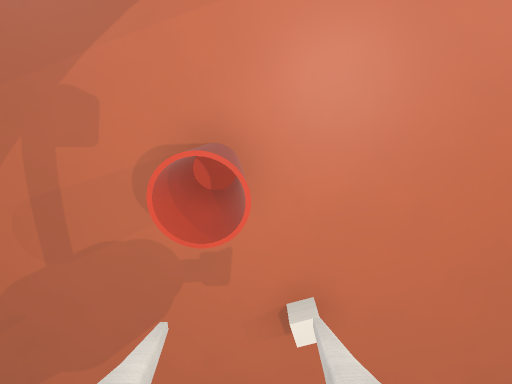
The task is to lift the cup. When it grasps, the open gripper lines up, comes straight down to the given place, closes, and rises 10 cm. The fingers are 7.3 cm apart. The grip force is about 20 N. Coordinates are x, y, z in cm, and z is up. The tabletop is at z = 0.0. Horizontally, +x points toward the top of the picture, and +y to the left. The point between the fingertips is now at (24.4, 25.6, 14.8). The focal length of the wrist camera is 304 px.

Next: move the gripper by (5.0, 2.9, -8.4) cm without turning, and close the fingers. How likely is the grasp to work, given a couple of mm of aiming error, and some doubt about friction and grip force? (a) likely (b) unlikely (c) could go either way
a

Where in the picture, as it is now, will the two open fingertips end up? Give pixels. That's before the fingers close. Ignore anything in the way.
(151, 182) and (254, 179)

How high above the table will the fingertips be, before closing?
6.5 cm

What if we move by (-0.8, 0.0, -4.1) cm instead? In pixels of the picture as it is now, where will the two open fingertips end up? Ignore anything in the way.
(186, 288) and (300, 285)

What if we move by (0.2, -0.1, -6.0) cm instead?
(191, 259) and (298, 256)
